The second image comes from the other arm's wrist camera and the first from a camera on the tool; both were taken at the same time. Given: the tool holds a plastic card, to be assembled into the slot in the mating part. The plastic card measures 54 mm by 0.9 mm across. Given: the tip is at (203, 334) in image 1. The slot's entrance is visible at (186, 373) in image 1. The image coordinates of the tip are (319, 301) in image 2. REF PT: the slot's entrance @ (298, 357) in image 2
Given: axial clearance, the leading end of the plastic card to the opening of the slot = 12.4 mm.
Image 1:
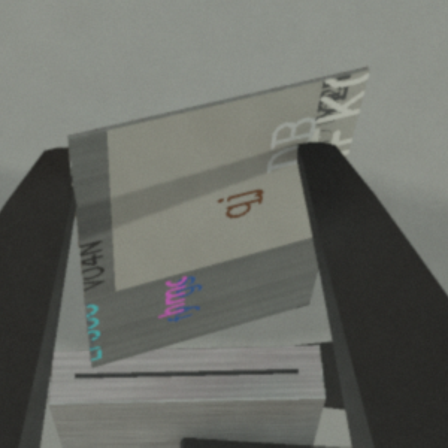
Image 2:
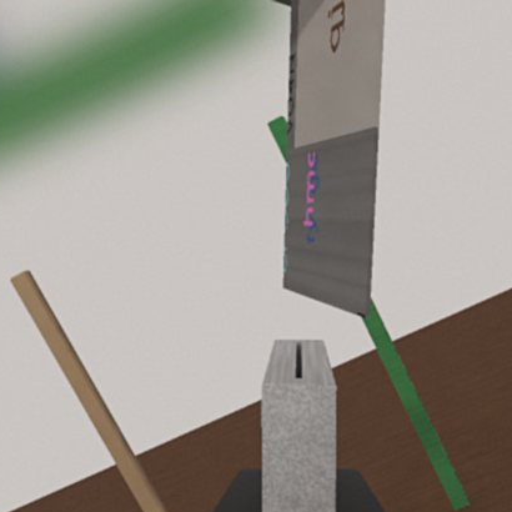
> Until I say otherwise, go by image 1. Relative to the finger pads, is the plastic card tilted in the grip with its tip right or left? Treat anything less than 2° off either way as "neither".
left

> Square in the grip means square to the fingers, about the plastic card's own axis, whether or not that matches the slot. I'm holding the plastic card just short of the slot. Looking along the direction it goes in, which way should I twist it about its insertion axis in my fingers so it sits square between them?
Clockwise

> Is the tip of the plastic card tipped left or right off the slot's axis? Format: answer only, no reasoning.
left

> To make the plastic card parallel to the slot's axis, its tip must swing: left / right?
right

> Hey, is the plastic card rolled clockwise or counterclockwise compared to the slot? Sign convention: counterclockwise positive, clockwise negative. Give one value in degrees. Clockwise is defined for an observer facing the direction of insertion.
17

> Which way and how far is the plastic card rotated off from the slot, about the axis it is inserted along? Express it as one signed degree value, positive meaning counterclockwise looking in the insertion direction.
+17°

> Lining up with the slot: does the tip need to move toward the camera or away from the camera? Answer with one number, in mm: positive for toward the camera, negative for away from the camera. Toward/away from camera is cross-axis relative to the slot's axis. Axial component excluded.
4.3

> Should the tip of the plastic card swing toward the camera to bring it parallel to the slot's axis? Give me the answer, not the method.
no

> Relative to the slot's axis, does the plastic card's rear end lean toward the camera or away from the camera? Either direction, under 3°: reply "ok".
ok
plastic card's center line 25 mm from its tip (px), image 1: (208, 281)
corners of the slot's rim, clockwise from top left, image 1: (78, 373), (294, 368), (294, 373), (78, 378)
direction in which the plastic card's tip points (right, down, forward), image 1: [-0.03, 0.71, 0.71]
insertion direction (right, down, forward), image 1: [0.01, 0.68, 0.73]
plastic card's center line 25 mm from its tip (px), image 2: (324, 178)
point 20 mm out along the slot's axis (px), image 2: (298, 264)
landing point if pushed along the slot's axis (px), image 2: (319, 360)
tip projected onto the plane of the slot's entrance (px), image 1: (203, 355)
